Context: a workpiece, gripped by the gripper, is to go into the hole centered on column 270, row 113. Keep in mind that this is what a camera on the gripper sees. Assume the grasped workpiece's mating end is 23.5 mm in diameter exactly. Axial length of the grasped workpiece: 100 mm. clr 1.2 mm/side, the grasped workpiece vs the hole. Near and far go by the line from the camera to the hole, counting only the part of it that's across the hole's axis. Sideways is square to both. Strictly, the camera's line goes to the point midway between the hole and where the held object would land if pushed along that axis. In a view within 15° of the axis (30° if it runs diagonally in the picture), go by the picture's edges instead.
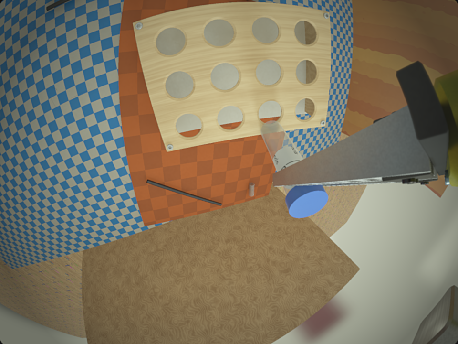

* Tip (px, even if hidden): (271,130)
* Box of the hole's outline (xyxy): [258, 101, 282, 124]
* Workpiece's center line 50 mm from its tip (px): (286,158)
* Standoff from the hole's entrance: 1 mm
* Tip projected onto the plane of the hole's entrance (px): (270,129)

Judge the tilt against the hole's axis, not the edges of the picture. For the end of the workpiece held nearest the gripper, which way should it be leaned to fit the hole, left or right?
right

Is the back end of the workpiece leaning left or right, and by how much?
Left, 5.9°

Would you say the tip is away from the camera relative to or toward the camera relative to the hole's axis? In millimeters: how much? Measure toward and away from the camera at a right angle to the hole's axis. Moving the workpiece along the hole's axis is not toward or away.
Away, 14 mm

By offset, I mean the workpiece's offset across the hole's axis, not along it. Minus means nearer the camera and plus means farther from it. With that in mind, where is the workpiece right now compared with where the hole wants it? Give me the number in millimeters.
+14 mm

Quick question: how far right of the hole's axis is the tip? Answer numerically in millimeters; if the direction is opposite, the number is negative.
-12

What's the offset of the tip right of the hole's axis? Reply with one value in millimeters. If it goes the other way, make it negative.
-12
